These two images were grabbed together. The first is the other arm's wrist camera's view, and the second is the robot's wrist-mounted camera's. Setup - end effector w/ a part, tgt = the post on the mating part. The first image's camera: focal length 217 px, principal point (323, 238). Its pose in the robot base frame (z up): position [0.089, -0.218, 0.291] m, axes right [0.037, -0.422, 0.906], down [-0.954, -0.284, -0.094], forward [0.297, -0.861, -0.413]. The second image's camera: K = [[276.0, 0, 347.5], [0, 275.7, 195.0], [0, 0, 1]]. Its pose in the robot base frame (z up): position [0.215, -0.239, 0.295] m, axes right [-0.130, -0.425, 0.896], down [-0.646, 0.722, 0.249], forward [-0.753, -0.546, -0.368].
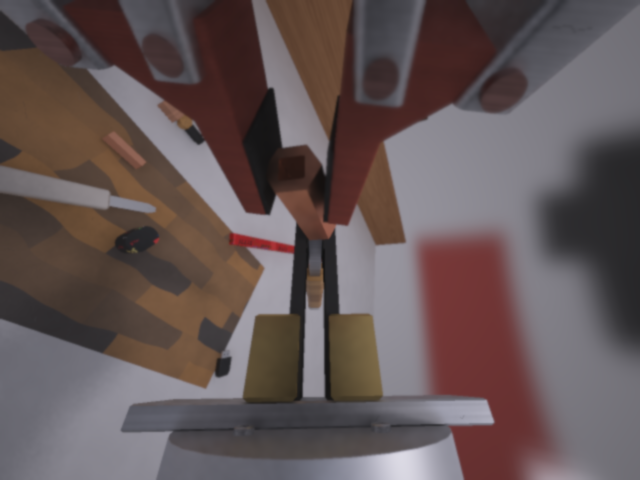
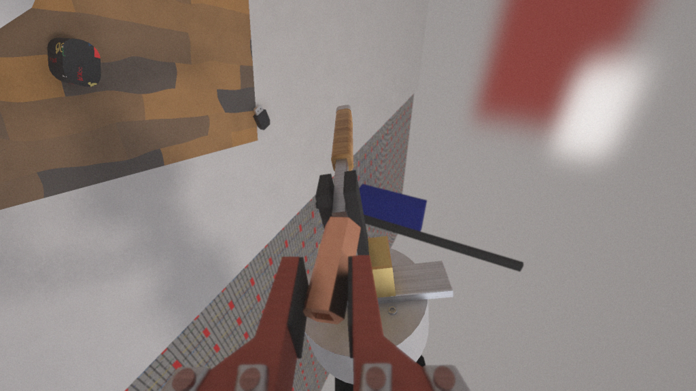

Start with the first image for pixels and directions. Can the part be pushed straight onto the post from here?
No. Tilt the part's back end 12 deg to the right and 11 deg further from the camera, pivoting on its leading end. Move the part 1 mm to the left. Then push it straight on.
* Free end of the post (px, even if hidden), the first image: (315, 231)
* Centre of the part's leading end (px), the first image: (319, 224)
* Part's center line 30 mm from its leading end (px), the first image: (298, 182)
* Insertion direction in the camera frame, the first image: [-0.04, 0.50, 0.87]
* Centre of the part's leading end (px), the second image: (342, 226)
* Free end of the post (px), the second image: (340, 217)
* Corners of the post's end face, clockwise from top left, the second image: (331, 213), (345, 211), (348, 222), (334, 223)
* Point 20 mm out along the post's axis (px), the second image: (338, 252)
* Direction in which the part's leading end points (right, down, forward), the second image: [0.18, -0.75, 0.64]
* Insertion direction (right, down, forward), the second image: [0.01, -0.60, 0.80]
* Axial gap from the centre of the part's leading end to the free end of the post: 6 mm
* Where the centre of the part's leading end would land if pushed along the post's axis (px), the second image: (343, 217)
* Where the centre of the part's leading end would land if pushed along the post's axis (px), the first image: (318, 231)
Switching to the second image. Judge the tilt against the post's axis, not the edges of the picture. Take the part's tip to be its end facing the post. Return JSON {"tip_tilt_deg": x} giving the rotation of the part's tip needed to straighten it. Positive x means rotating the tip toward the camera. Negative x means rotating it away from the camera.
{"tip_tilt_deg": -13}
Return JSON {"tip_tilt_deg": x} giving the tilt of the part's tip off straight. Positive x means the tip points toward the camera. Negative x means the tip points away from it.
{"tip_tilt_deg": 13}
